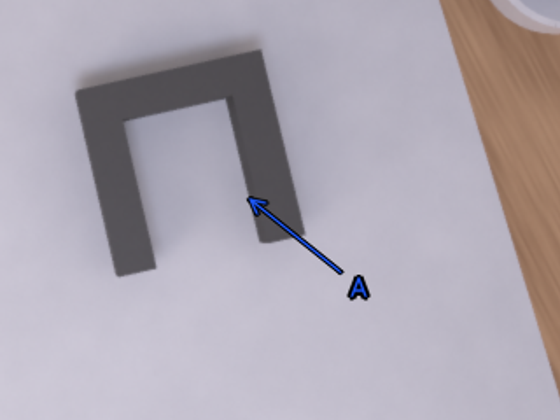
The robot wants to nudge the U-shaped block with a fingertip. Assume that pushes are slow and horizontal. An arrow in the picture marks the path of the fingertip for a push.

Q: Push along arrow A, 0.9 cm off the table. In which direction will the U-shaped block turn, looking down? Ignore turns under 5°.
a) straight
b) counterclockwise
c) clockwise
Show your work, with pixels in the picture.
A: The push goes from (340, 272) to (250, 199).
In the picture, it goes mostly left.
The center of mass is at (183, 146).
The push's line passes through the center of mass.
Pushing left, through the center of mass, slides it with almost no turn.
Answer: a
